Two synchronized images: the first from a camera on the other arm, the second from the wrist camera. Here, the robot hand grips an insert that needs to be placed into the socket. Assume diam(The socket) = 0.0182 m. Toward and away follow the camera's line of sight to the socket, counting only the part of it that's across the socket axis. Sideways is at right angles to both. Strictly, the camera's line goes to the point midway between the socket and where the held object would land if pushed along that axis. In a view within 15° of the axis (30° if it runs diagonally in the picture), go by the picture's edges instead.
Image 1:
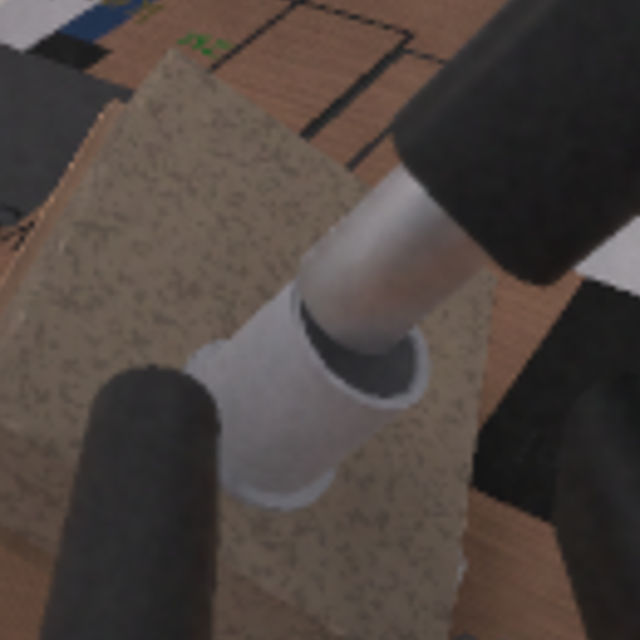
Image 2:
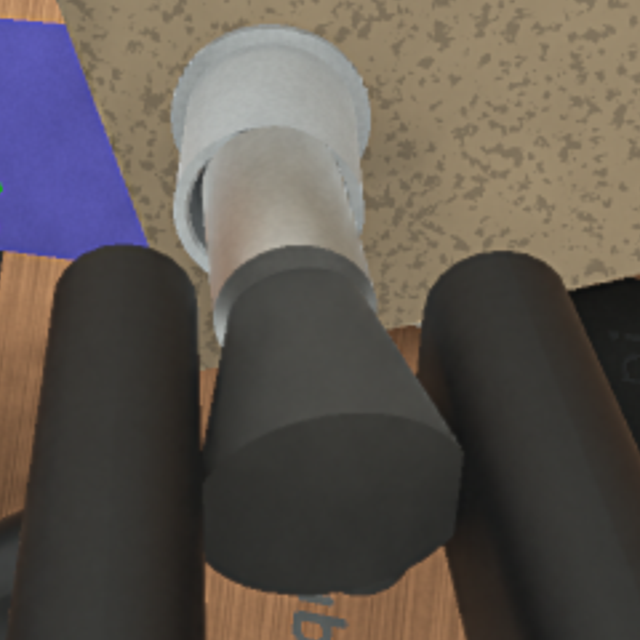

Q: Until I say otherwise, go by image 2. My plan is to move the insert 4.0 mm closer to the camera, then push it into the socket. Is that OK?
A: No. That move goes the wrong way. Swing the insert's tail end 6 deg left, pivoting on its tip. Shift the insert 4.0 mm farther from the camera. Then push it straight in.

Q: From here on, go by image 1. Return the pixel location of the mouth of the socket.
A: (361, 332)

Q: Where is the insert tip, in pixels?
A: (344, 304)

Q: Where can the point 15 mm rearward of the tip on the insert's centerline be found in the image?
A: (422, 233)

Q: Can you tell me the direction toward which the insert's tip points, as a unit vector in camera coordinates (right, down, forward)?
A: [-0.59, 0.63, 0.51]

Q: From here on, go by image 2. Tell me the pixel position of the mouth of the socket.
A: (268, 212)

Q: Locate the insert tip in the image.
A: (271, 185)

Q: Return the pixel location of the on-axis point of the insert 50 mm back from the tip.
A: (328, 492)

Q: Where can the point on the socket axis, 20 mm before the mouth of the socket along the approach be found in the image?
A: (266, 312)

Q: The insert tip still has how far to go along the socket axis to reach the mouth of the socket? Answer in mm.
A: 0.9 mm

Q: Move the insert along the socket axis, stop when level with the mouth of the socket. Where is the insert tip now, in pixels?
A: (271, 181)

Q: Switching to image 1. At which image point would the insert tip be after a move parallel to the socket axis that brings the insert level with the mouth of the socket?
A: (340, 308)
